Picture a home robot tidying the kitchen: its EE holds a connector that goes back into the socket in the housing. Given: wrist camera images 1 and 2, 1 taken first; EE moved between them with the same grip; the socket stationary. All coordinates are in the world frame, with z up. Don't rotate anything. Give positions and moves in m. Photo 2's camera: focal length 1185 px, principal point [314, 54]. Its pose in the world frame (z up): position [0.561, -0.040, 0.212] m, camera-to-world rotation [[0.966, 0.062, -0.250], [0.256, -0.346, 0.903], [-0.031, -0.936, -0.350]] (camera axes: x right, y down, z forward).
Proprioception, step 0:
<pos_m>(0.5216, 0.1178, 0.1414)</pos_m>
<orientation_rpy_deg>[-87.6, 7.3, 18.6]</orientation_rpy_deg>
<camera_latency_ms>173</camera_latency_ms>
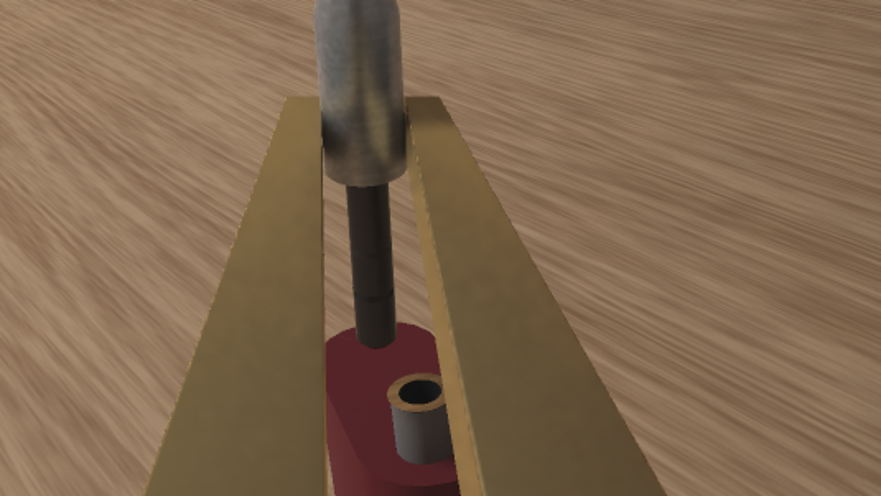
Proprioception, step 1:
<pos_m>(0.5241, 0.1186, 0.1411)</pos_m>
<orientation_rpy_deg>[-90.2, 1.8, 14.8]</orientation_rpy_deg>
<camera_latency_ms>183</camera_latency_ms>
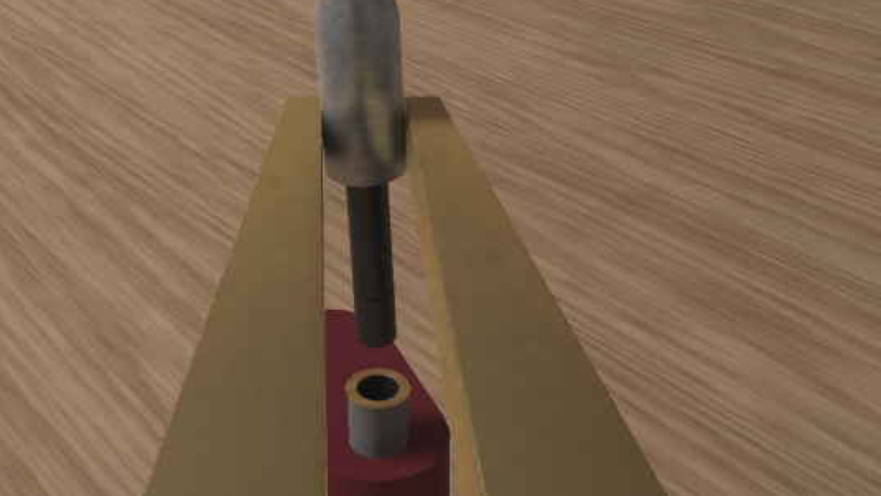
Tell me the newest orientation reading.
[-90.2, 1.8, 14.8]

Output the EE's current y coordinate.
0.1186 m

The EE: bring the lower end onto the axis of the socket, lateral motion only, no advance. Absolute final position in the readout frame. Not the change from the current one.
(0.5242, 0.1184, 0.1411)
